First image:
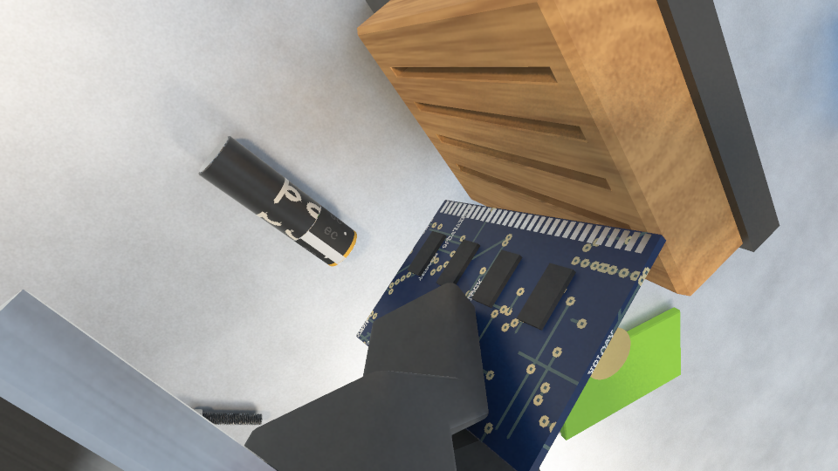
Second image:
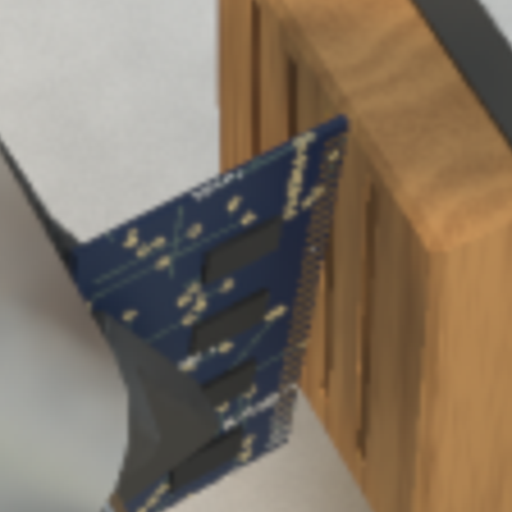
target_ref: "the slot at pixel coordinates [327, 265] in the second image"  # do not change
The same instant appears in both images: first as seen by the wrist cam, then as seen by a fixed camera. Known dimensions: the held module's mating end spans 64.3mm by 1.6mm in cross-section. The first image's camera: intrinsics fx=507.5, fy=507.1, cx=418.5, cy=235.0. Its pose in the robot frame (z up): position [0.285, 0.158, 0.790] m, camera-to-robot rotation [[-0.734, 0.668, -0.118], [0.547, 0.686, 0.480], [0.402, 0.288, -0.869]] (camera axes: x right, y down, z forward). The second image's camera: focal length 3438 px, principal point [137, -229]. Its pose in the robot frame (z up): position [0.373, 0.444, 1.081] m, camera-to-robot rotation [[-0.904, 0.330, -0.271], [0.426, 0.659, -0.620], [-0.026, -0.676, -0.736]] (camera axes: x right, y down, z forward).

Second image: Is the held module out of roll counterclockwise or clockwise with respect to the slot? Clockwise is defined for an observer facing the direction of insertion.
Counterclockwise
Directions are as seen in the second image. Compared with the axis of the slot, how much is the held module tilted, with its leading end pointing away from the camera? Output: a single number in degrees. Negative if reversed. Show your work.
If it were straight, the held module would be seen about 75° from end-on
It's seen about 61° from end-on
Its back end leans 75 - 61 = 14° toward the camera, so its leading end points away from the camera
Answer: 14
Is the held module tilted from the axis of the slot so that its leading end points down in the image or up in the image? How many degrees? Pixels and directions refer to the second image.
5° up
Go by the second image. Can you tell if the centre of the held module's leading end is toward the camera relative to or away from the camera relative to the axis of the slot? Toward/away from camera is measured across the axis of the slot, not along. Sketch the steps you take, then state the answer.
The second image: leading end at [315, 284], slot at [327, 265]
The first image: leading end at [527, 214], slot at [502, 156]
Let g be the gap along the axis, d the offset away from the second image's camera, and s the offset downward in the second image
s ≈ 1.7 mm
In the second image it looks 2.4 mm out along the axis: 0.96 g + 0.27 d = 2.4
In the first image it looks 12.8 mm across the axis (down is positive): -0.86 d + 0.51 s = 12.8
Solving: g = 6.4 mm, d = -13.9 mm
Answer: Toward
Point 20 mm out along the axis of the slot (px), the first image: [437, 215]
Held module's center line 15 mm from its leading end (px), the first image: [491, 273]
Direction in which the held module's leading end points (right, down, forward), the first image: [0.54, -0.82, 0.16]
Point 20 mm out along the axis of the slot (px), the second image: [194, 320]
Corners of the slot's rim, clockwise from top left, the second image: [326, 112], [336, 128], [328, 404], [319, 389]
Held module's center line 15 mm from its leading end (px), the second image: [224, 332]
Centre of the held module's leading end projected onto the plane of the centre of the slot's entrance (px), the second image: [358, 266]
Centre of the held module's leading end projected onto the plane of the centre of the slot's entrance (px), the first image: [549, 194]
